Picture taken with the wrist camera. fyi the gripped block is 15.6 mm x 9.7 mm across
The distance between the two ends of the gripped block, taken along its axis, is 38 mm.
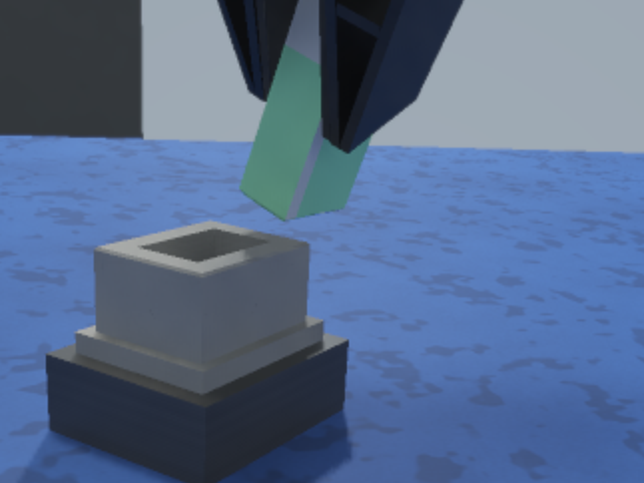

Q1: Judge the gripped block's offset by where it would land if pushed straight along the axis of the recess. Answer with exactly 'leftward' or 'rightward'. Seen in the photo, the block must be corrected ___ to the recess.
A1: leftward
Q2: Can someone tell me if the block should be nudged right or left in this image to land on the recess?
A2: It should be nudged left.
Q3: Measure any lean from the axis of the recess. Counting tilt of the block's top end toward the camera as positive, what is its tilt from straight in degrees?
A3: 11.6°
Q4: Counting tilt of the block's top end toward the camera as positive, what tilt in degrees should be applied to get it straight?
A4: -11.6°
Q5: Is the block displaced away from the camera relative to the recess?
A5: Yes
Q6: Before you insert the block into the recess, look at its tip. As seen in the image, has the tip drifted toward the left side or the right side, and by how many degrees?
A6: The left side, 15.1 degrees
